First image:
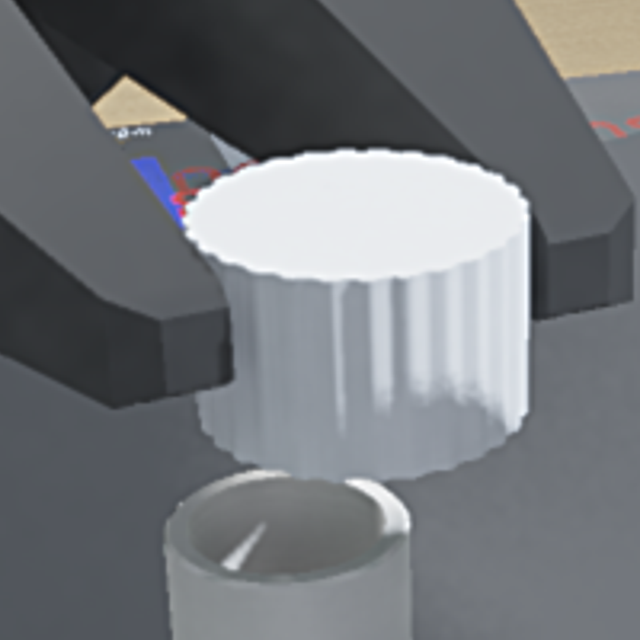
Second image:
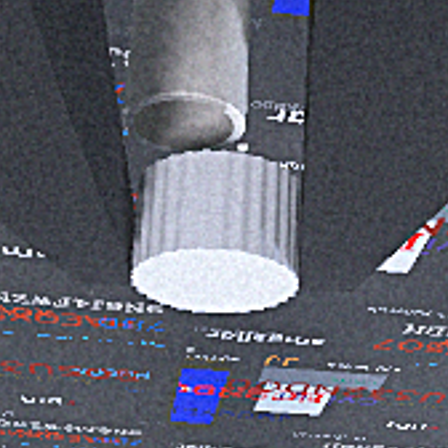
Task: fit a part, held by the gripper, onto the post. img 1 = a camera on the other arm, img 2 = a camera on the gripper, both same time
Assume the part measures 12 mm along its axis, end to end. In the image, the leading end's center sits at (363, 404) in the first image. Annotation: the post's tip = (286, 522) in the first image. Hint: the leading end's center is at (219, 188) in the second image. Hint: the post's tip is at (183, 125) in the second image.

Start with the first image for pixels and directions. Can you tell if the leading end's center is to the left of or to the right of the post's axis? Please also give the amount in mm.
Right, 4.9 mm
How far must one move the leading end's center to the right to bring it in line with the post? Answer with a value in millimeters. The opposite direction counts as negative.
-4.9
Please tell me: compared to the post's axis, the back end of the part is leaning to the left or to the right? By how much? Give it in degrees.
0°
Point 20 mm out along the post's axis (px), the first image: (269, 213)
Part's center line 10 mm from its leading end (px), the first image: (357, 247)
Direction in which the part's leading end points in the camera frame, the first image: [0.01, 0.86, 0.50]
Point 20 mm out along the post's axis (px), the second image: (173, 277)
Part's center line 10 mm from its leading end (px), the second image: (215, 265)
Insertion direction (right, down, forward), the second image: [0.03, -0.93, 0.36]
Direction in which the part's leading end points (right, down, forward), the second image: [0.03, -0.93, 0.36]
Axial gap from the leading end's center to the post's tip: 7.7 mm
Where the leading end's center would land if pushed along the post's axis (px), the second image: (222, 132)
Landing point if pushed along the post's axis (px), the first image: (367, 517)
